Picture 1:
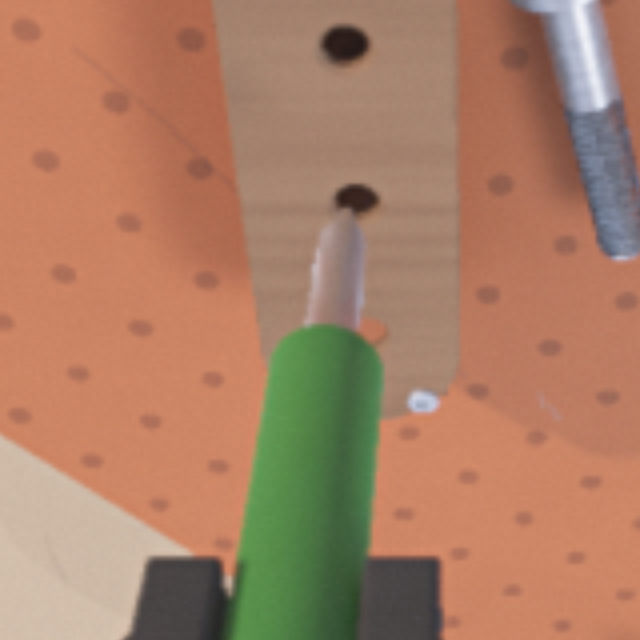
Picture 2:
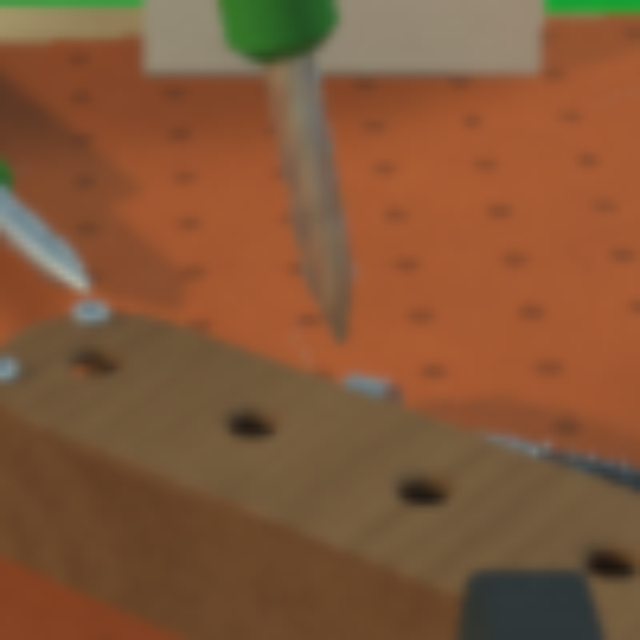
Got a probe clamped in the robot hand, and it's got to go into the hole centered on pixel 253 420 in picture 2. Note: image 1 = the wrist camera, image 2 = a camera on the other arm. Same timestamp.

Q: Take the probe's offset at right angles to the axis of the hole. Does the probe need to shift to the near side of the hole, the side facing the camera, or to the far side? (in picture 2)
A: far
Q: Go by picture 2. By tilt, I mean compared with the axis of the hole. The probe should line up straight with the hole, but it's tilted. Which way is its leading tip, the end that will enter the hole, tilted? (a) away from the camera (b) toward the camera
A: b
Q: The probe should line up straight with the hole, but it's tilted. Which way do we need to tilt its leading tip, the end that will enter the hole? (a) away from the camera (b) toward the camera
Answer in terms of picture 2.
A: a
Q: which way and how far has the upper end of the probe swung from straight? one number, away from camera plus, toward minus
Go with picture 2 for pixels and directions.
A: +7°
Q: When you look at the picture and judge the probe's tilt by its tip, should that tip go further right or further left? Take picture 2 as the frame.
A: The tip should go further left.
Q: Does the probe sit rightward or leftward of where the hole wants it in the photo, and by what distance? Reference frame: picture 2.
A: Rightward, 9.8 mm
